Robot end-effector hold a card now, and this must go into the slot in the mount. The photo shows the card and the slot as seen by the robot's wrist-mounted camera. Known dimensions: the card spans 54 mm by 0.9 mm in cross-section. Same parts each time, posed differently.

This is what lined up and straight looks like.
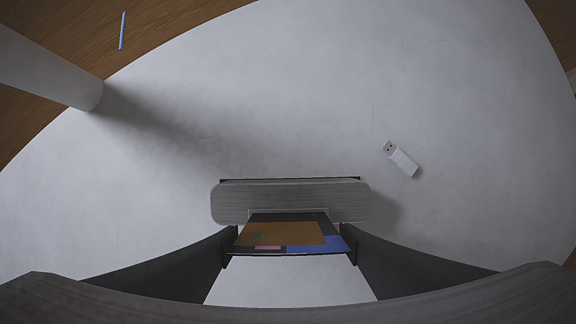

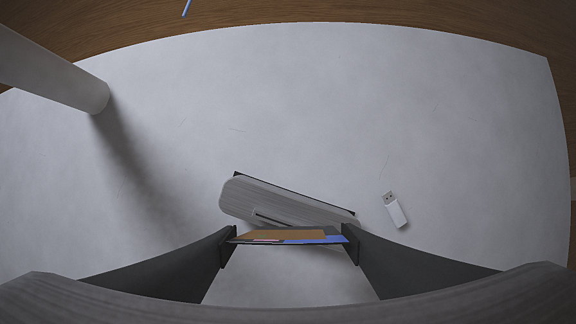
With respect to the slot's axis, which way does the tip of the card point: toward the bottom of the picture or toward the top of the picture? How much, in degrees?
down, 10°
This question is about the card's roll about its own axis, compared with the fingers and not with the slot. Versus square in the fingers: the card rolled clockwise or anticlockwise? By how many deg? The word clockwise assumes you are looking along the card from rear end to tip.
0°
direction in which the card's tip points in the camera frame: [0.09, 0.16, 0.98]

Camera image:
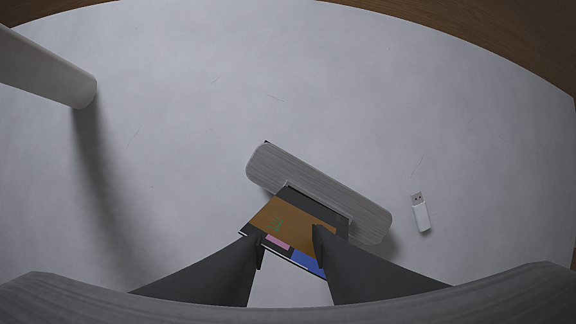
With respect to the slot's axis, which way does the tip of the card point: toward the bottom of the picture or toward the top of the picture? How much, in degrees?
up, 8°
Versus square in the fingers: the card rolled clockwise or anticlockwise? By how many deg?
clockwise, 27°
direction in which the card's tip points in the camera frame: [0.22, -0.16, 0.96]

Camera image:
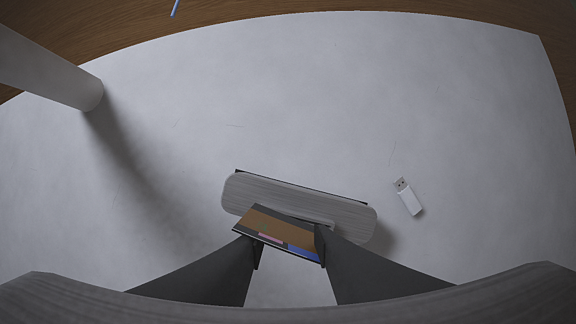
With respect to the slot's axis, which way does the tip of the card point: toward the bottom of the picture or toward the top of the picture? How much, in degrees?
0°
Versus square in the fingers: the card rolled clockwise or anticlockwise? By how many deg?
clockwise, 23°
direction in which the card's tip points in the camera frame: [-0.01, 0.02, 1.00]

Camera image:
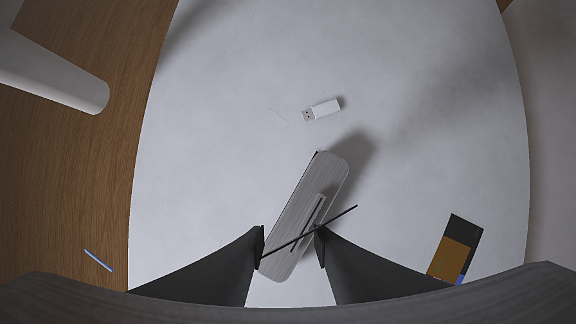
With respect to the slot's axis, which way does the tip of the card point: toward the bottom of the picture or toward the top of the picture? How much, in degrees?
down, 11°
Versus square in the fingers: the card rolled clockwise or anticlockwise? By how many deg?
anticlockwise, 27°
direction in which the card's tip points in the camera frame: [0.03, 0.28, 0.96]

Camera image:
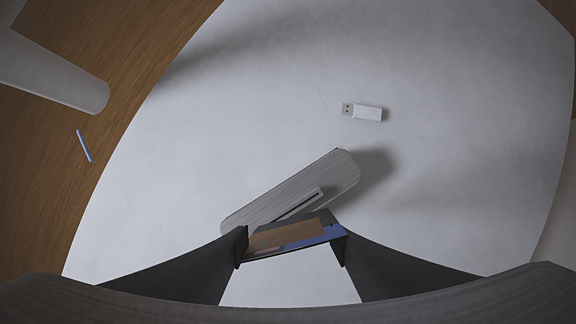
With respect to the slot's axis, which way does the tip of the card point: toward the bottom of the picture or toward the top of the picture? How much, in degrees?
up, 1°
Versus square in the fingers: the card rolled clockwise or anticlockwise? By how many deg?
anticlockwise, 14°
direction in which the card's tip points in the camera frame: [0.05, 0.04, 1.00]

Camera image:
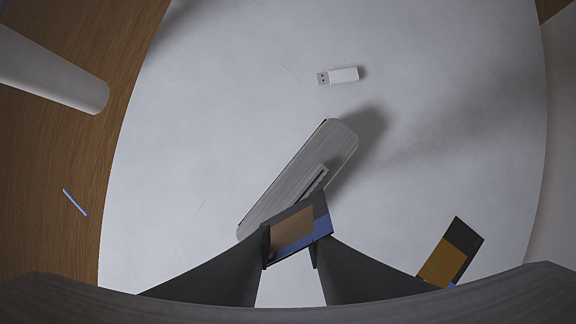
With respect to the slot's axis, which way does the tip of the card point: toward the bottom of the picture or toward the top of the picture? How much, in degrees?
up, 6°
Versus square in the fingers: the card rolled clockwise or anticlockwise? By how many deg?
anticlockwise, 31°
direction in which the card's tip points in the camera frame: [0.08, -0.11, 0.99]
